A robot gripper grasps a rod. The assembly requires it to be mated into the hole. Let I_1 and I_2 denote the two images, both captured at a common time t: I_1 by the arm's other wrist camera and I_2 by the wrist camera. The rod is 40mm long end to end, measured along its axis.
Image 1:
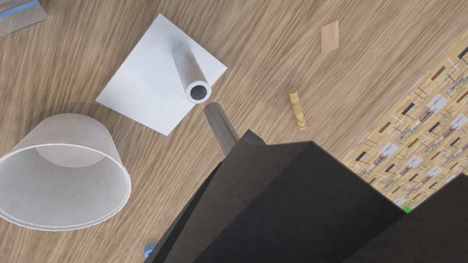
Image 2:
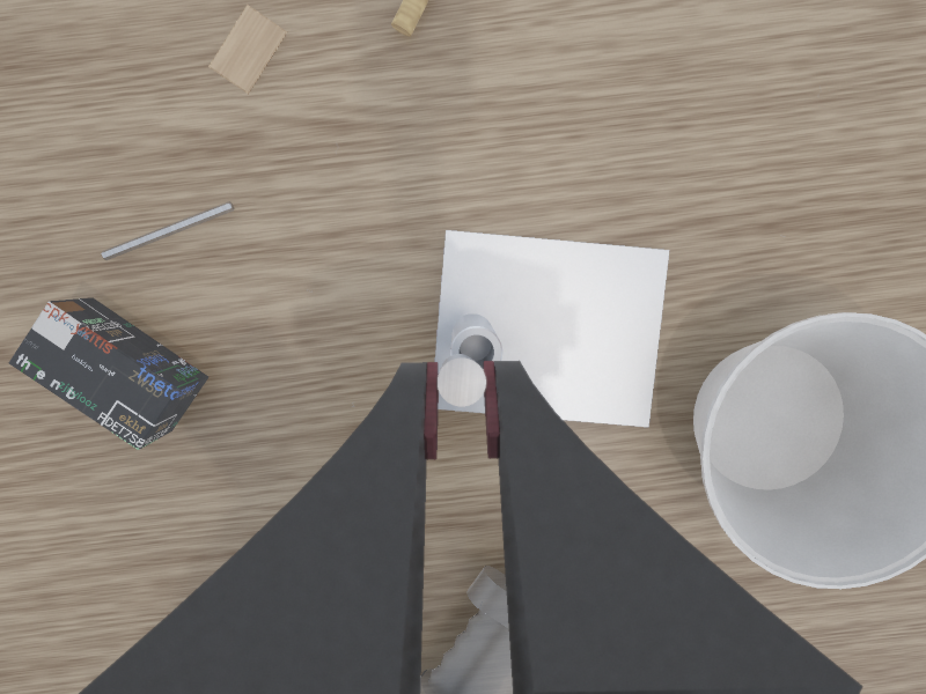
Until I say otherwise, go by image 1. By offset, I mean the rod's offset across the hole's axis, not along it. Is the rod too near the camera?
Yes
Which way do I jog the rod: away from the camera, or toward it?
away
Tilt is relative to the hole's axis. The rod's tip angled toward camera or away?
toward
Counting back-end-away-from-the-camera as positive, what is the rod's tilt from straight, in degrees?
5 degrees
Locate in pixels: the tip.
(212, 109)
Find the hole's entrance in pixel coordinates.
(198, 92)
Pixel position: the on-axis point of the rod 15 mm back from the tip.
(223, 130)
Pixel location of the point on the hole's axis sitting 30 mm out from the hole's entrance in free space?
(212, 125)
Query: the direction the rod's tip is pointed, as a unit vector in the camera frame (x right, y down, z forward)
[-0.36, -0.64, 0.68]
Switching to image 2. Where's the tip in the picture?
(459, 372)
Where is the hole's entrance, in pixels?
(476, 352)
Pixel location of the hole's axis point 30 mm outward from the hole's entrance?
(479, 367)
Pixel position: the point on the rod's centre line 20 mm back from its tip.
(460, 376)
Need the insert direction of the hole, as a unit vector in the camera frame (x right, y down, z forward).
[-0.01, -0.11, 0.99]
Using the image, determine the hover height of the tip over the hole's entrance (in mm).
24.8
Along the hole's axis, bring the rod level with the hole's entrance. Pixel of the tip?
(459, 359)
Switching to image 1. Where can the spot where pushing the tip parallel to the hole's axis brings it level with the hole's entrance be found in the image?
(200, 84)
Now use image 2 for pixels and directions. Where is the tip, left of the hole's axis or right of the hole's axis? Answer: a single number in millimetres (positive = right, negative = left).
-4.7
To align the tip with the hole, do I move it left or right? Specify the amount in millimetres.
4.7 mm right
